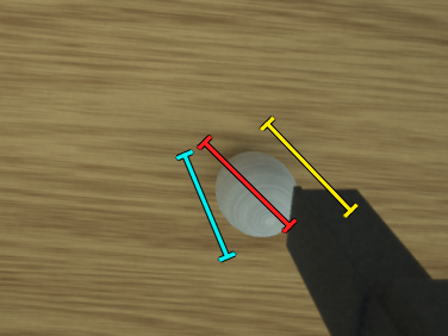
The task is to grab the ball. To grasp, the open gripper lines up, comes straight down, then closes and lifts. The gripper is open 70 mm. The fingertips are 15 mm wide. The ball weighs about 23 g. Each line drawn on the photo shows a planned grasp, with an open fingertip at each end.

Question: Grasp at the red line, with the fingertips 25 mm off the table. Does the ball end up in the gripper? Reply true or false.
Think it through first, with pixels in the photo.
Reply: Open fingertips: (204, 142) and (289, 225)
Way in: clear.
The fingers overlap it by 17 mm from their tips.
Width at the pads: 40 mm
Once gripped, the pads press on it about 10° from head-on.
Weight: about 23 g
Center of mass: (255, 192), 1 mm horizontally from the middle of where it's gripped
The pads can hold that.
Answer: true
